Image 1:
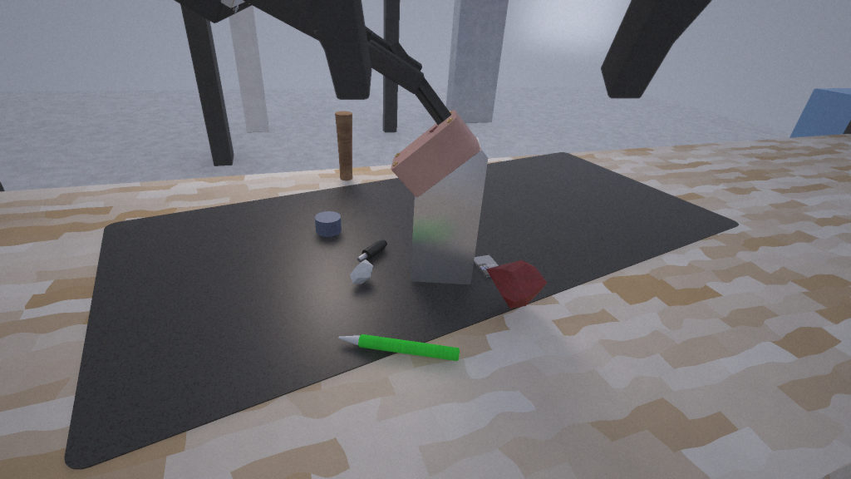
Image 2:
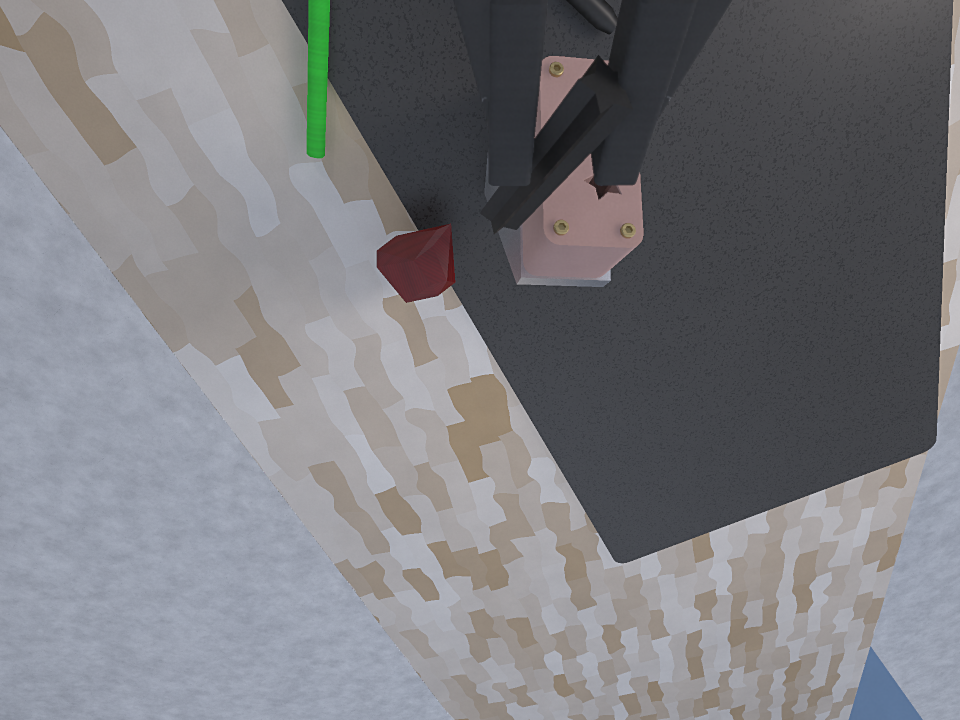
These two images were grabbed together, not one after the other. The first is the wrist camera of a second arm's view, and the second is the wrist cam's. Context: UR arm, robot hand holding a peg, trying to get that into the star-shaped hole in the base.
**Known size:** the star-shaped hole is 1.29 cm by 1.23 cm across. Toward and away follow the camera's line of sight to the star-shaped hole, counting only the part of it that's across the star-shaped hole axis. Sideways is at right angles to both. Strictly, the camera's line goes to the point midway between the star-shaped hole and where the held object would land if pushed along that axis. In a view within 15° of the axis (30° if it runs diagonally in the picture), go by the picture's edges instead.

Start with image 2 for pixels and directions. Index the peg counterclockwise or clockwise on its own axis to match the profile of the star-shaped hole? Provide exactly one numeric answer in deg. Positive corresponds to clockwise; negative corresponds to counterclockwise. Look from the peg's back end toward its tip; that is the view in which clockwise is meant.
0
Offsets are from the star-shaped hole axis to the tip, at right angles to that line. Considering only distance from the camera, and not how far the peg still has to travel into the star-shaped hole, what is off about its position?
It is too close to the camera
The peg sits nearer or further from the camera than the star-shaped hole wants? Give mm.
Nearer, 33 mm.
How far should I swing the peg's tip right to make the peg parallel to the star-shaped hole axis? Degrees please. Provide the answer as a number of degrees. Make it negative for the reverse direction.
9
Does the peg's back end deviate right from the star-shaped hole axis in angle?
Yes
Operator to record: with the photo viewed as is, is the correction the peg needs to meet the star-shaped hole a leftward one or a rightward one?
Rightward
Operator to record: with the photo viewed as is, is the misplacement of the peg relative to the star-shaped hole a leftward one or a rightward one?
Leftward
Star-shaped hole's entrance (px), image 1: x=433, y=129
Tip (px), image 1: x=445, y=119
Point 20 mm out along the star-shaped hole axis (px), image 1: x=417, y=110
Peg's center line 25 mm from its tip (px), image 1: x=423, y=90
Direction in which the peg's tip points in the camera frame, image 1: [0.62, 0.76, 0.21]
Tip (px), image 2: x=500, y=216
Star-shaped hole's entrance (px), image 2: x=604, y=181
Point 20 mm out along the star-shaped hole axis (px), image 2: x=629, y=147
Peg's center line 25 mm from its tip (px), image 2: x=533, y=175
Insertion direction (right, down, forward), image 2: [-0.13, 0.15, 0.98]
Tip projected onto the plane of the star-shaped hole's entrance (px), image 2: x=496, y=226
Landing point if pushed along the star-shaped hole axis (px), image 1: x=451, y=128
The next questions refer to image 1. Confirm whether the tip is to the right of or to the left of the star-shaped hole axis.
Right
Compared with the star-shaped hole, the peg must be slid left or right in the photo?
Left
